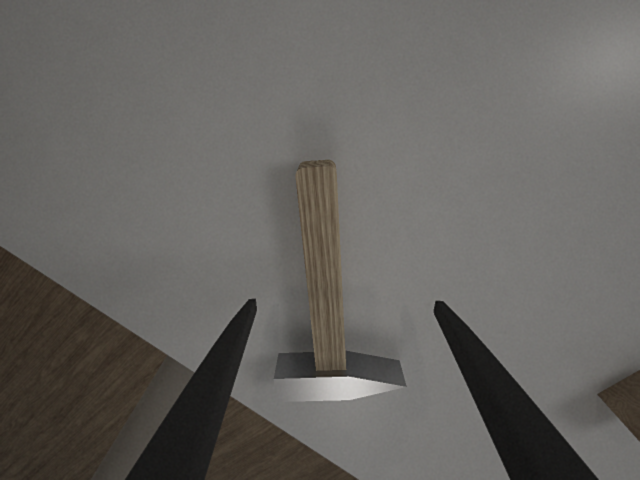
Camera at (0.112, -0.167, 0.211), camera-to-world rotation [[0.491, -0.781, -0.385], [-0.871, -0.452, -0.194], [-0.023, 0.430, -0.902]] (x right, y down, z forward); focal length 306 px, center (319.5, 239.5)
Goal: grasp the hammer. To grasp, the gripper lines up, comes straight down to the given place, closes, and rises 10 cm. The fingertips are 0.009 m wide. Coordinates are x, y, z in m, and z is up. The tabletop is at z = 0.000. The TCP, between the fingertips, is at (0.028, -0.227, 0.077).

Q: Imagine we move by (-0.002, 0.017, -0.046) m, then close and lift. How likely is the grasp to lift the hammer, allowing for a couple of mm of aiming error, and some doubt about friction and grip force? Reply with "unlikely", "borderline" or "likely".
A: unlikely

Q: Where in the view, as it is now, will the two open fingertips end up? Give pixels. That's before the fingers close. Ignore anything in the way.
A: (247, 253) and (390, 254)

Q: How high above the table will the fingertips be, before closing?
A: 0.031 m
